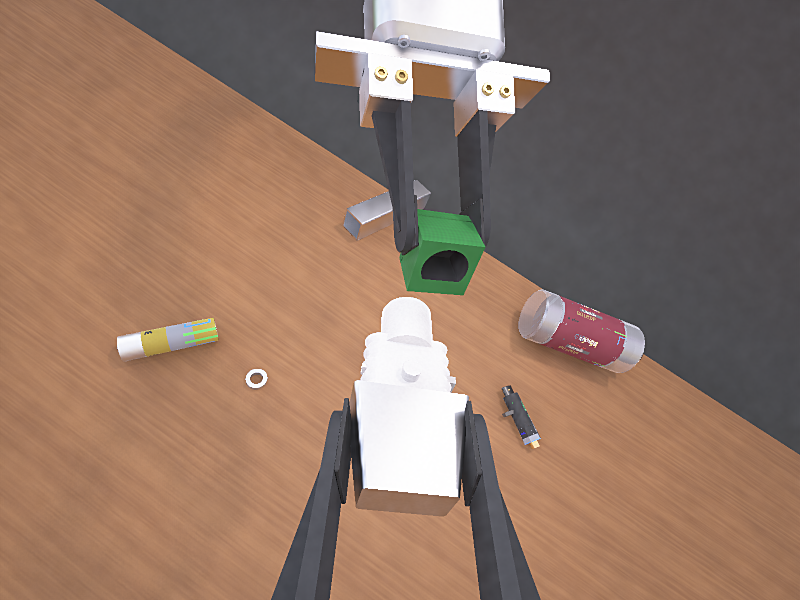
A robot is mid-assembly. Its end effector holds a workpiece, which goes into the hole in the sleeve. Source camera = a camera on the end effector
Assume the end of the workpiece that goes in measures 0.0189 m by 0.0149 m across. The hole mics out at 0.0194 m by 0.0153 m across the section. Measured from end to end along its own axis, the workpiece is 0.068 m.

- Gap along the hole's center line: 1.30 cm
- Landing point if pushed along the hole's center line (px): (401, 291)
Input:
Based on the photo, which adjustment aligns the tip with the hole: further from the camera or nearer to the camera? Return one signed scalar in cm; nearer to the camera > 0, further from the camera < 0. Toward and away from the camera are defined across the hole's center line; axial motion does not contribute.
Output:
0.52
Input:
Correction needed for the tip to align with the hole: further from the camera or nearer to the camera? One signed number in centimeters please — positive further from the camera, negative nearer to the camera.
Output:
-0.52
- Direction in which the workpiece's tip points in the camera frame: [0.01, -0.66, 0.75]
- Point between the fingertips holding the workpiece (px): (406, 419)
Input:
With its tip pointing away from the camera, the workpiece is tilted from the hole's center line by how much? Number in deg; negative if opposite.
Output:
4.5
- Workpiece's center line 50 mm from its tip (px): (406, 435)
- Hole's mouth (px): (444, 269)
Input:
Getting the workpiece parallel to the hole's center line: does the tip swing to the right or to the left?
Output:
Left
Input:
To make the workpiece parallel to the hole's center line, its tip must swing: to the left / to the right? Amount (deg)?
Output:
Left, 7.8 deg
